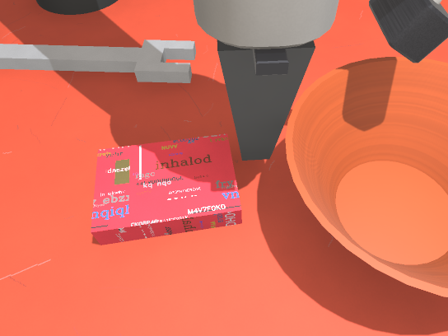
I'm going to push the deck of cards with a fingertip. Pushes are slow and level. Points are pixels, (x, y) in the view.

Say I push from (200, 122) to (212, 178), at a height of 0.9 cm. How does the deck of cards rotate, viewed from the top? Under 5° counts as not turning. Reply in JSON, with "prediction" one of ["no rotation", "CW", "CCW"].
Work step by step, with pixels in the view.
In the view, it goes mostly down.
The center of mass is at (168, 185).
The push's line passes right of the center of mass.
Pushing down, right of the center of mass, turns it clockwise.
Answer: {"prediction": "CW"}
